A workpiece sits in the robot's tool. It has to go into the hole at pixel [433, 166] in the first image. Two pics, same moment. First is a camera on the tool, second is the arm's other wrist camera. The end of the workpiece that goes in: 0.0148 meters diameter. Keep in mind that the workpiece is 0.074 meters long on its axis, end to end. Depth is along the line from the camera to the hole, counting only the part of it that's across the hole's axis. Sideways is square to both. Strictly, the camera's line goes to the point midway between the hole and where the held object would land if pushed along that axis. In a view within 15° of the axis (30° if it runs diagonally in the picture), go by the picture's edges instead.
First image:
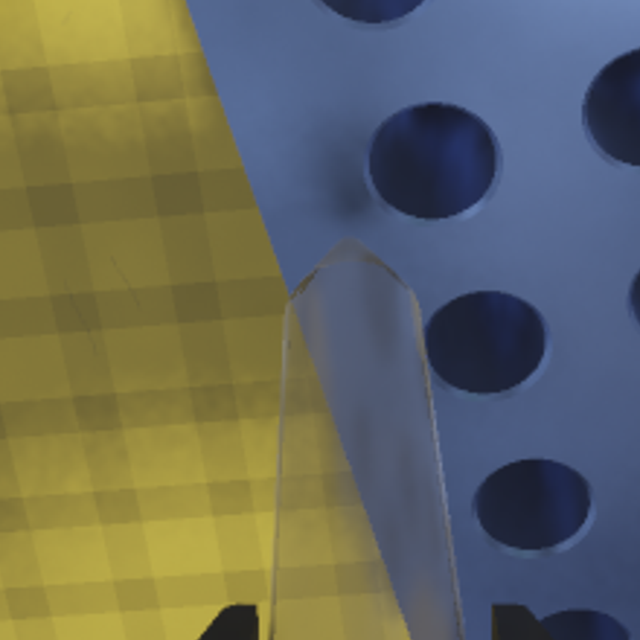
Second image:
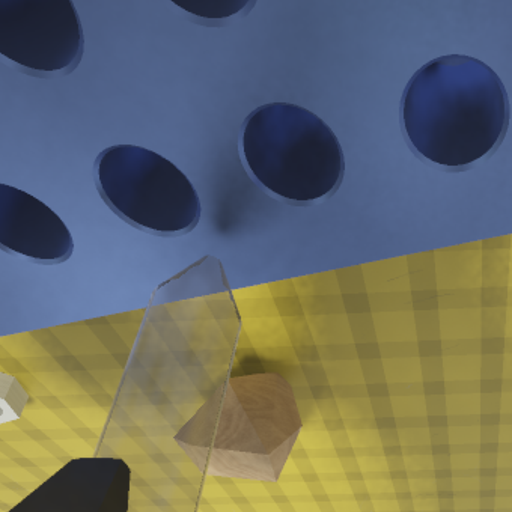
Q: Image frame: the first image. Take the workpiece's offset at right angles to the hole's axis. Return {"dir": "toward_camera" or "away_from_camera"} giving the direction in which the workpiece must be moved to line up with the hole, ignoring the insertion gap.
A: {"dir": "toward_camera"}

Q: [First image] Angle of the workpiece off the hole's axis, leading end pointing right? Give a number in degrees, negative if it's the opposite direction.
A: -2.1

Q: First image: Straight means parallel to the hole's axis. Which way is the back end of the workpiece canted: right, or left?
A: It's canted right.

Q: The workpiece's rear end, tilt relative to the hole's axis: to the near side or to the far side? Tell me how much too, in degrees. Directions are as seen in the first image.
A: 0.7 deg to the far side

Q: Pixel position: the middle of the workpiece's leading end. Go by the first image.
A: [349, 250]

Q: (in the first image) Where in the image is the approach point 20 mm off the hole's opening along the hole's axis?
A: [444, 259]

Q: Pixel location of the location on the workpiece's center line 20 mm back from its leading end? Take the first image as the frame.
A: [354, 361]

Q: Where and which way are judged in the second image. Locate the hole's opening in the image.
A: [148, 194]

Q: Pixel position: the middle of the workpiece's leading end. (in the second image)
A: [211, 263]

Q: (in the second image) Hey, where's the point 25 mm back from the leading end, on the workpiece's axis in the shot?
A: [182, 364]

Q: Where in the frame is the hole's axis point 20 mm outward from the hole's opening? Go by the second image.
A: [116, 274]

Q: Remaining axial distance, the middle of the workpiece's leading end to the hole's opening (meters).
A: 0.005 m

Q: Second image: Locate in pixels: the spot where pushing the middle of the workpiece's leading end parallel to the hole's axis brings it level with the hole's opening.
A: [216, 246]

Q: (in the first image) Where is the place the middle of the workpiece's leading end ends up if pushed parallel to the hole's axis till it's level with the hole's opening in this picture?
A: [349, 228]
